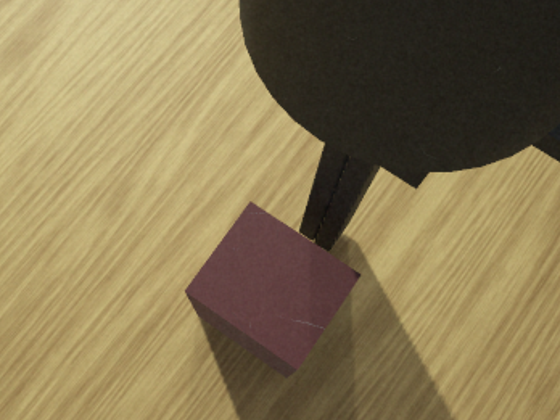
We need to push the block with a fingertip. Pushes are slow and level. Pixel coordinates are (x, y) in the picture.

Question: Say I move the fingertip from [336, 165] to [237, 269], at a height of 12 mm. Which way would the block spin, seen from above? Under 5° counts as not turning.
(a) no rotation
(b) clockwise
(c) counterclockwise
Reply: c
